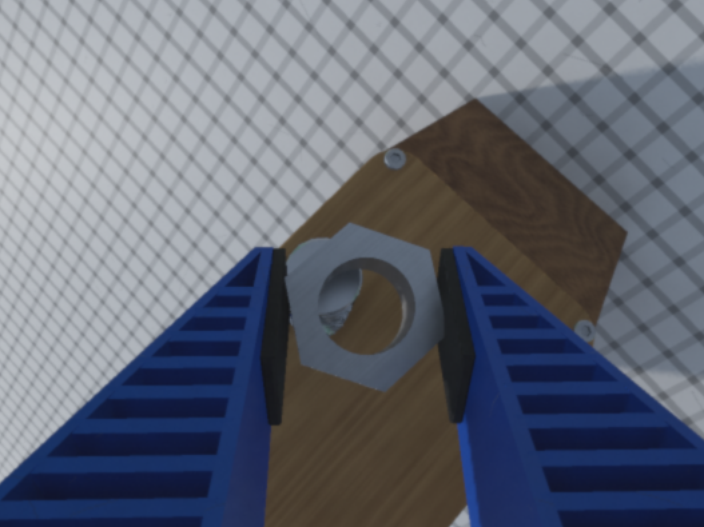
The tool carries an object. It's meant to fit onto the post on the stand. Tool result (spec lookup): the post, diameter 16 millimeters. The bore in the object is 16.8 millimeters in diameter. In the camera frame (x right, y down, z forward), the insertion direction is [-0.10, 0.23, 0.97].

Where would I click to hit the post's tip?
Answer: (323, 275)
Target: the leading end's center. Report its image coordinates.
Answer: (359, 312)
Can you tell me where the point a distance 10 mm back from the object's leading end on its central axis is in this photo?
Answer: (364, 307)
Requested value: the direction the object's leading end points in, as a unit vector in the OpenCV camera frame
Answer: [-0.10, 0.17, 0.98]
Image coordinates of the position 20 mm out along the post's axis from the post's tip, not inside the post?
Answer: (327, 251)
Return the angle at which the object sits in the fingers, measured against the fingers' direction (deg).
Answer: 50°
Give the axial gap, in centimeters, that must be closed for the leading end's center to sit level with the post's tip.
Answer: Hard to tell when looking along the axis: roughly 0.00 to 1.00 cm. A side view would help.
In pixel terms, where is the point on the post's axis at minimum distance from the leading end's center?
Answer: (323, 274)
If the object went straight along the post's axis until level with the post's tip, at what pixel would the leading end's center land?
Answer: (359, 312)
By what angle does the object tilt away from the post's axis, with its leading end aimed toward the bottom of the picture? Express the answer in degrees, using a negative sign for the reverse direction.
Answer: -3
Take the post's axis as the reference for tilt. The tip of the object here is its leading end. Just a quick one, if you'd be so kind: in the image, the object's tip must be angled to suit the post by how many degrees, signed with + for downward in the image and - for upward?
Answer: +3°
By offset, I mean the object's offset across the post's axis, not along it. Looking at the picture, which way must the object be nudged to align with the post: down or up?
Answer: Up
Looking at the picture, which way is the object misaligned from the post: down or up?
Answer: Down
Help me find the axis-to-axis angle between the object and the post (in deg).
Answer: 3°
